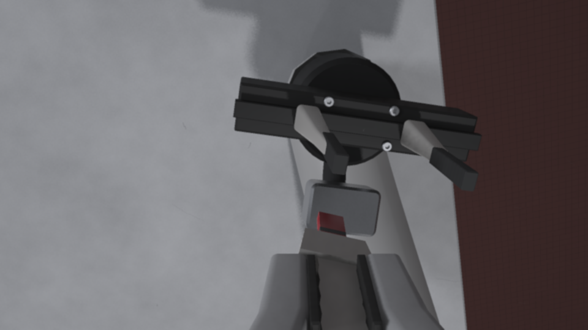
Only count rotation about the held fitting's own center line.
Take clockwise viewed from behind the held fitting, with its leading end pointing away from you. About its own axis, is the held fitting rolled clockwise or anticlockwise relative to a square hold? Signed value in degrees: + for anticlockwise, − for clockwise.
-13
